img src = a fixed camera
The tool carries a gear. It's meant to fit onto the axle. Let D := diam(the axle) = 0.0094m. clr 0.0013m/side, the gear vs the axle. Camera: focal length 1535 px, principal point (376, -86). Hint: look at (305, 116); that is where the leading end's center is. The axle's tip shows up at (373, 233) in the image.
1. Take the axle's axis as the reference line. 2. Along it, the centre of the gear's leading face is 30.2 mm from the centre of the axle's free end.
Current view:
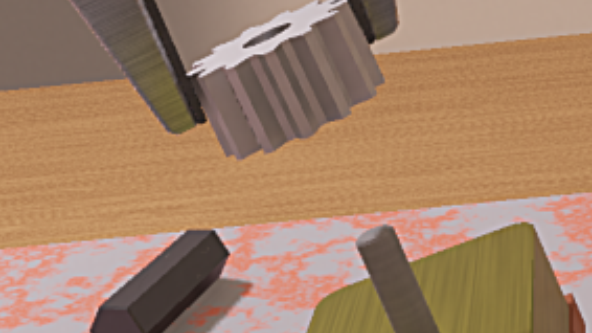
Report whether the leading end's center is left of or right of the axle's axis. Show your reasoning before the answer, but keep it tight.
Leading end at (305, 116), axle at (373, 233)
Gap along the axis ≈ 30.2 mm
Pushed straight on, it lands at (359, 237)
Its miss has a component of 14.8 px left
Scale that way ≈ 4.48 px/mm
Offset = 14.8 / 4.48 = 3.3 mm
Answer: Left
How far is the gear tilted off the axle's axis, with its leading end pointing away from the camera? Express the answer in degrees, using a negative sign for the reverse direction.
1
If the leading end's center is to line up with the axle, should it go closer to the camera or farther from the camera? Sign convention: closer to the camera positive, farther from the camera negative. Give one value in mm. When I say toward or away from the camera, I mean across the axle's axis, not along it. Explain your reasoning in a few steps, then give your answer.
Leading end at (305, 116), axle at (373, 233)
Gap along the axis ≈ 30.2 mm
Pushed straight on, it lands at (359, 237)
Its miss has a component of 2.3 px farther from the camera
Scale that way ≈ 1.29 px/mm
Offset = 2.3 / 1.29 = 1.8 mm
Answer: 1.8
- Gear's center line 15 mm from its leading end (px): (276, 56)
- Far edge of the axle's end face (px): (371, 228)
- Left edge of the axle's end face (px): (356, 240)
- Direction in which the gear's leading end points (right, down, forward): [0.42, 0.90, 0.12]
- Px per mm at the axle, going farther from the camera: 1.3
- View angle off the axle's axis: 73°
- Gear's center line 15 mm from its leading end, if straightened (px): (278, 55)
